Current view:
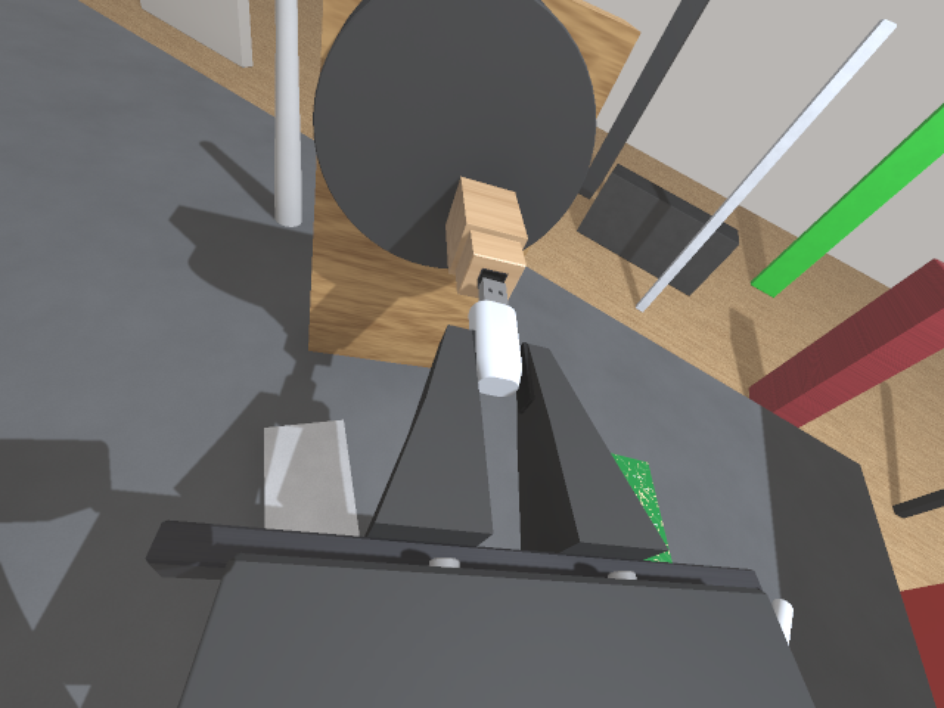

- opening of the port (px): [490, 280]
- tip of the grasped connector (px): [490, 288]
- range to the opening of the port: 13.7 cm
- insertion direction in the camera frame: [-0.08, -0.77, 0.64]
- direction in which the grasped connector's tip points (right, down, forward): [-0.02, -0.77, 0.64]
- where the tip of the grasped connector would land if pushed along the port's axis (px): [489, 283]
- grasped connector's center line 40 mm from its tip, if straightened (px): [506, 387]
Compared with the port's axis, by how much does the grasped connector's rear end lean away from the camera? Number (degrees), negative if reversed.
-1
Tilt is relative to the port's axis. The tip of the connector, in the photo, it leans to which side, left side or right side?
right
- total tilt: 3 degrees
